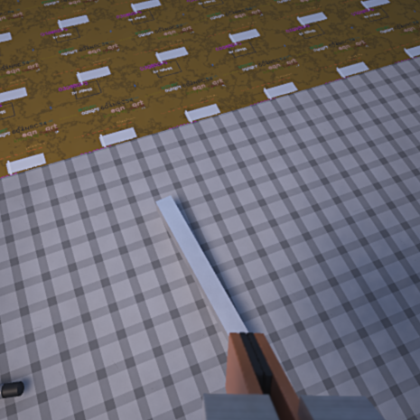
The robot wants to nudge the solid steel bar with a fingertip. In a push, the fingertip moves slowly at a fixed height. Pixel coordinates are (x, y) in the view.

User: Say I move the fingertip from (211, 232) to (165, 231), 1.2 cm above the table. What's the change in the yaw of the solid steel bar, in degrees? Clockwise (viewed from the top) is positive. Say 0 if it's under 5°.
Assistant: -19
